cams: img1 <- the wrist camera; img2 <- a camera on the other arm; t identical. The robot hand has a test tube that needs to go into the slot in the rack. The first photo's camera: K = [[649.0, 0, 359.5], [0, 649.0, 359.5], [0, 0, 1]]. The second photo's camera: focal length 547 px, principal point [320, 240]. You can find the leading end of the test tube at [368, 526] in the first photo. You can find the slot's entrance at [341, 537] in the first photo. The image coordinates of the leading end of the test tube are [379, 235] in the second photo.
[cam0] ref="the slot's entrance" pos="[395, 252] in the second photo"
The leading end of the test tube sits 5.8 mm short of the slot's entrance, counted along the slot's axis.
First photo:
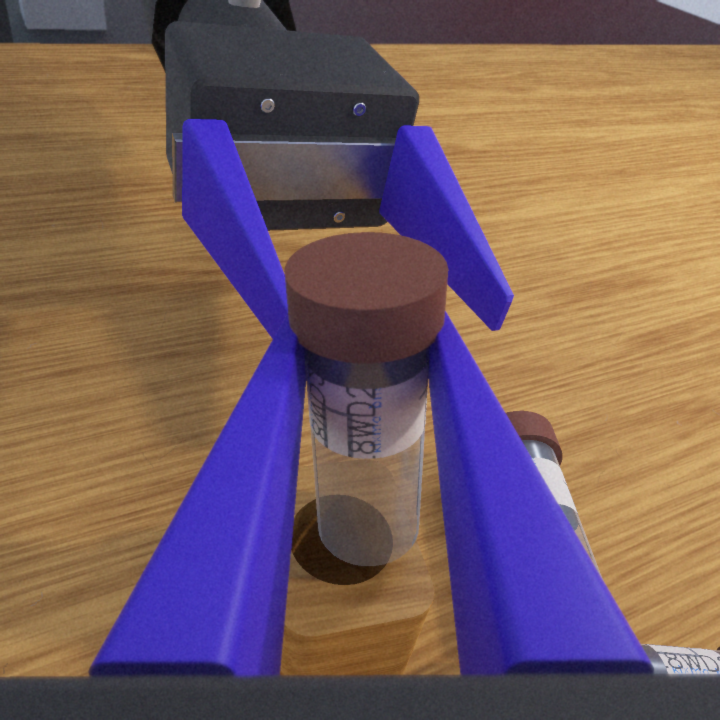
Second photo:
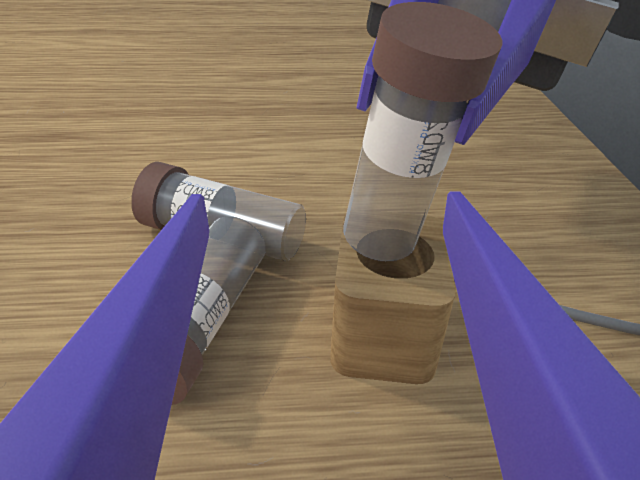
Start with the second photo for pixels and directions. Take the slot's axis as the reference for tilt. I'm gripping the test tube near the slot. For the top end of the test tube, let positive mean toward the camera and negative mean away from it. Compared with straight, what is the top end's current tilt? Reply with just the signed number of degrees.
7
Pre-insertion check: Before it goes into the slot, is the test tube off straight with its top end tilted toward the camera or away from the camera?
Its top end is tilted 7° toward the camera.
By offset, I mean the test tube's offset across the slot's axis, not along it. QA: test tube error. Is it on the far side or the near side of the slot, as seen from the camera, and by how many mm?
Far side, 1.2 mm
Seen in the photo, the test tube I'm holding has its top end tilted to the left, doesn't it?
No
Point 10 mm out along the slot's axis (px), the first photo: [345, 515]
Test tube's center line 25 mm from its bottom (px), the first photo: [367, 458]
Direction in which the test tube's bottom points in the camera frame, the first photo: [0.01, 0.81, 0.59]
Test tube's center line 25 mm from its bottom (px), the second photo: [395, 181]
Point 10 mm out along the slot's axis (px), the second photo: [398, 230]
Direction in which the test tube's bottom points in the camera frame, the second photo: [-0.13, 0.69, 0.71]
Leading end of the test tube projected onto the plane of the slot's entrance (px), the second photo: [377, 248]
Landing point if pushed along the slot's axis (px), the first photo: [365, 538]
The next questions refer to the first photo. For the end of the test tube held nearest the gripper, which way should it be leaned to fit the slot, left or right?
right
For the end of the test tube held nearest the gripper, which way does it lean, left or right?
left
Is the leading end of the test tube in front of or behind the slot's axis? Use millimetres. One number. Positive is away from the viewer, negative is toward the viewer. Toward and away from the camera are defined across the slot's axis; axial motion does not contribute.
1.2
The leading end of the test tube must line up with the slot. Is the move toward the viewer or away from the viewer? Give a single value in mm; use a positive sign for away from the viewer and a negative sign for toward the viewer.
-1.2
